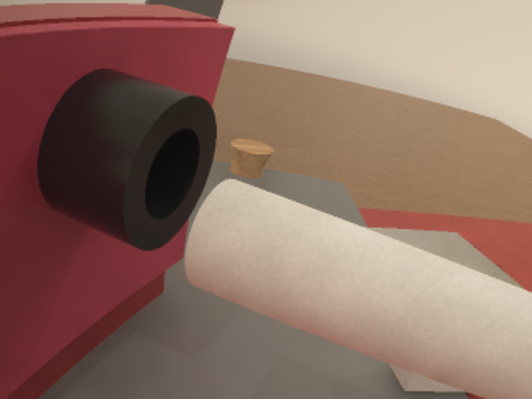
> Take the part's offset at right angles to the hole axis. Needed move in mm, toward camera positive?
-14.4 mm

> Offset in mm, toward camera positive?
14.4 mm

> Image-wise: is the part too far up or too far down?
Too far down

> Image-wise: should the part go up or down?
Up
